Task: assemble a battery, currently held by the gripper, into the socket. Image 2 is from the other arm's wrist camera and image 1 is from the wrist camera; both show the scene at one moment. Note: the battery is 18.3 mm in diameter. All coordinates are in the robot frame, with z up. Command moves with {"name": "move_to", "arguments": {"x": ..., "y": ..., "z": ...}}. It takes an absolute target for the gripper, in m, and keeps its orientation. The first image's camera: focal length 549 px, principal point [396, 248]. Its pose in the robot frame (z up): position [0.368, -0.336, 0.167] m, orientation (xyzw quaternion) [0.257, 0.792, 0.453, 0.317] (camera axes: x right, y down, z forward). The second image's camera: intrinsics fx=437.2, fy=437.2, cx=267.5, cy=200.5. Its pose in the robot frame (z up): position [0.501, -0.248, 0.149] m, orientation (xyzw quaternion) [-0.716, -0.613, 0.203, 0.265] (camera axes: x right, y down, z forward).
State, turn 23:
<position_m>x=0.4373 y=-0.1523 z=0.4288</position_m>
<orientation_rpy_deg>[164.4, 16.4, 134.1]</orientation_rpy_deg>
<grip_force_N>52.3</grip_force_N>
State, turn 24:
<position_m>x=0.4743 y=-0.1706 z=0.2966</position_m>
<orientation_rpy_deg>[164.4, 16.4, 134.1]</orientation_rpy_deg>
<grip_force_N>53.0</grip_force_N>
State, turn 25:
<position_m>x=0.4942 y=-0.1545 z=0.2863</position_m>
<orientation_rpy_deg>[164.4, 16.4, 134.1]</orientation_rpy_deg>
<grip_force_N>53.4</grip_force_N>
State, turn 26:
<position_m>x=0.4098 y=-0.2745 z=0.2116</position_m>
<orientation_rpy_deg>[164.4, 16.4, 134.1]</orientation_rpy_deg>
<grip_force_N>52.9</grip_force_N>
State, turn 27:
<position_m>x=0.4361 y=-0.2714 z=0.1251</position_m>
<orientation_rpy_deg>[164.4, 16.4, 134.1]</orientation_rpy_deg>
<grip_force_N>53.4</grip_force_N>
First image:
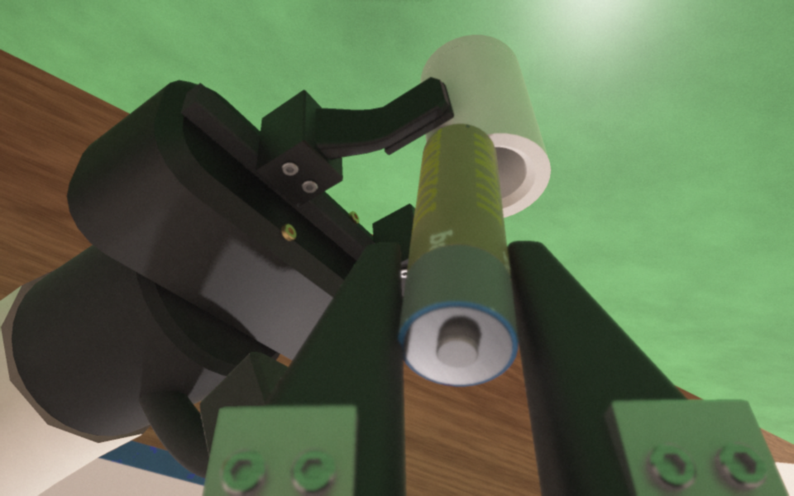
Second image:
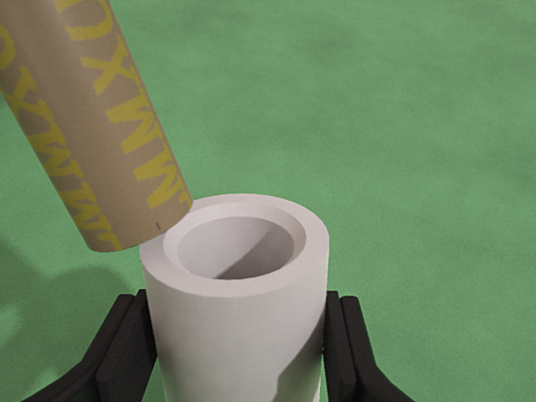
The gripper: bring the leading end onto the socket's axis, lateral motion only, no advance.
{"name": "move_to", "arguments": {"x": 0.4373, "y": -0.2561, "z": 0.1252}}
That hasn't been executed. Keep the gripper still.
{"name": "move_to", "arguments": {"x": 0.4361, "y": -0.2714, "z": 0.1251}}
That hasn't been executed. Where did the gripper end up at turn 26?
x=0.4098 y=-0.2745 z=0.2116
